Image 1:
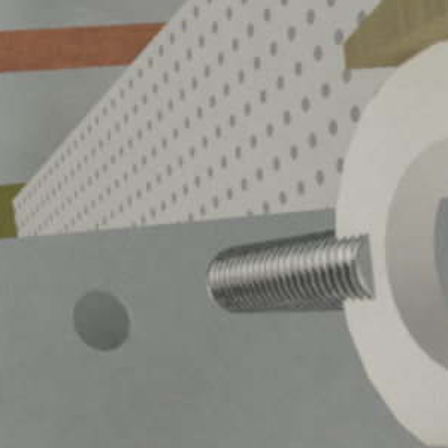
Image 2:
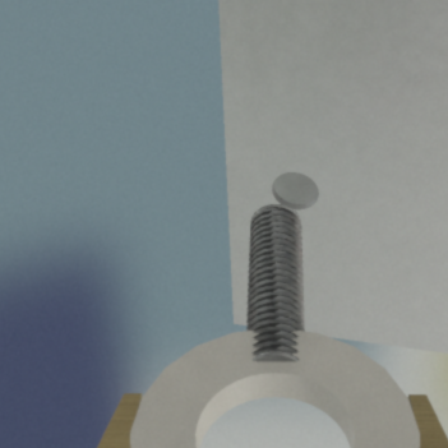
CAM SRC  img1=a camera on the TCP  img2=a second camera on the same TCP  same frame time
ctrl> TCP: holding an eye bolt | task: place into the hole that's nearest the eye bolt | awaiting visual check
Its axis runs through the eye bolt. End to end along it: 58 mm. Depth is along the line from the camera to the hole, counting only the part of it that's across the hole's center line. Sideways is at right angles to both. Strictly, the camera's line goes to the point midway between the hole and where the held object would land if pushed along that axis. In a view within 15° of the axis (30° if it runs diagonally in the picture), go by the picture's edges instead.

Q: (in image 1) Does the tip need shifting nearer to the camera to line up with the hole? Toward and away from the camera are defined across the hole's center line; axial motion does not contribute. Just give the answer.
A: yes
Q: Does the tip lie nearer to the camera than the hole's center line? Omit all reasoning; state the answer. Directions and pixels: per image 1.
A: no
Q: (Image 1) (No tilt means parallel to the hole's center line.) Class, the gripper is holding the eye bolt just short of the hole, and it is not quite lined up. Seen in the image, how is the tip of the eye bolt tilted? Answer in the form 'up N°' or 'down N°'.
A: up 9.9°
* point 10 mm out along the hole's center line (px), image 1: (128, 304)
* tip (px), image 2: (275, 222)
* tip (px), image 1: (235, 280)
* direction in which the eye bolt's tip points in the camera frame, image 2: [0.00, -0.69, 0.73]
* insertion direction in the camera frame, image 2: [0.18, -0.69, 0.70]
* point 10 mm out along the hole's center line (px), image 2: (285, 228)
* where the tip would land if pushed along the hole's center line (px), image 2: (297, 146)
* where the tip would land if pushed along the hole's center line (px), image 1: (171, 313)
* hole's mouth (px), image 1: (103, 319)
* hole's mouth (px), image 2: (295, 191)
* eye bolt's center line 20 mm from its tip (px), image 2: (275, 317)
